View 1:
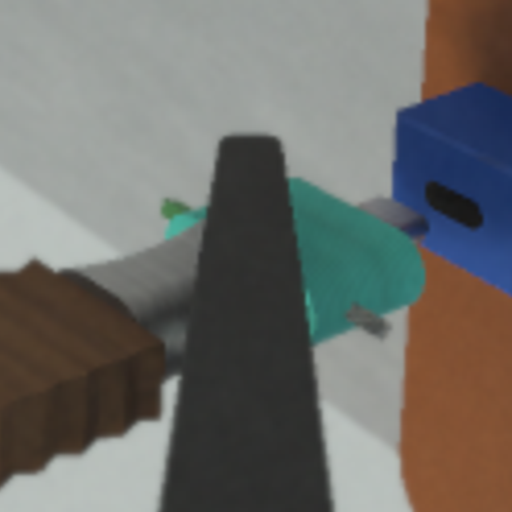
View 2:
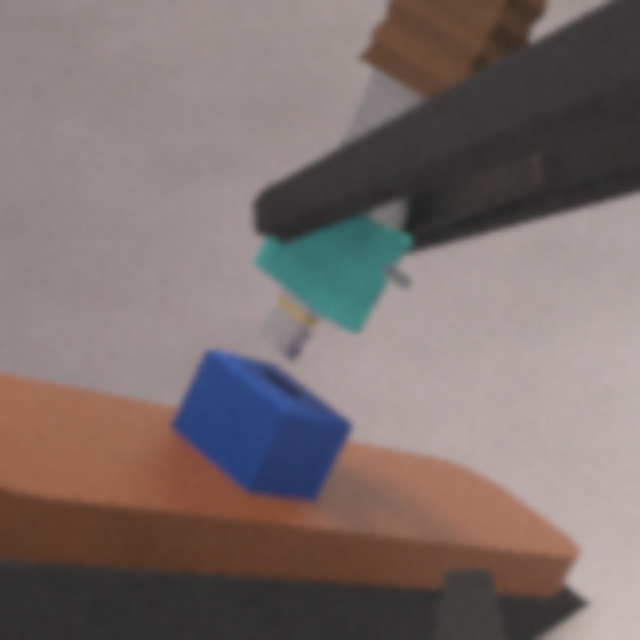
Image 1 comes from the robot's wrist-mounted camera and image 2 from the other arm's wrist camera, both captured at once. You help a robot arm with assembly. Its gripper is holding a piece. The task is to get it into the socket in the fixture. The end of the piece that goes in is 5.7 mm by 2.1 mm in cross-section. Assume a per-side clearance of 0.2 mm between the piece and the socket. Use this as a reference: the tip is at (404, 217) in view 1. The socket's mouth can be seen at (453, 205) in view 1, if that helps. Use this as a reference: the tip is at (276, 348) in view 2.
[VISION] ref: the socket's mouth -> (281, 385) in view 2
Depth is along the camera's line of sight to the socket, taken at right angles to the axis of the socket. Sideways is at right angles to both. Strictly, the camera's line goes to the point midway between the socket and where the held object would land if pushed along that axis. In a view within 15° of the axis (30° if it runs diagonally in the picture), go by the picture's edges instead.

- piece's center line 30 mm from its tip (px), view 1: (82, 341)
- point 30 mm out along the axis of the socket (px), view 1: (129, 337)
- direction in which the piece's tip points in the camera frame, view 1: [0.74, -0.16, 0.66]
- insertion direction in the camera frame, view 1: [0.76, -0.19, 0.62]
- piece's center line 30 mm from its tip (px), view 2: (422, 85)
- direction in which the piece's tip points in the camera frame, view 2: [-0.51, 0.83, 0.22]
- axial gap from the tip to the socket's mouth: 3.1 mm
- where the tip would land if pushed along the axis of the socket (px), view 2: (264, 374)
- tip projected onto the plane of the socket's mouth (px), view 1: (433, 205)
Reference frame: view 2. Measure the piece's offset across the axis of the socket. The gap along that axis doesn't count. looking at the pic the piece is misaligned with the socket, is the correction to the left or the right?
to the right
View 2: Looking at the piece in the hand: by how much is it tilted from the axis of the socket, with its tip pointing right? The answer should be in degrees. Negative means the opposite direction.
-3
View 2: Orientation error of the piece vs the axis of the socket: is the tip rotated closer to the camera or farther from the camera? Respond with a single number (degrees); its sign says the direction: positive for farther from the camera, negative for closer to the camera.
0
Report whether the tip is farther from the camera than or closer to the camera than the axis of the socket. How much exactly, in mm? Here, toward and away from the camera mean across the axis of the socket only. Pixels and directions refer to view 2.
farther, 0.7 mm
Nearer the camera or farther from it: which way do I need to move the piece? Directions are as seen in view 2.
Nearer the camera.
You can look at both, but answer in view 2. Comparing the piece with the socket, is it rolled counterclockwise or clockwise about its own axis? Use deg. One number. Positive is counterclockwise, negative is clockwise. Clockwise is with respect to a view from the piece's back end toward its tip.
0
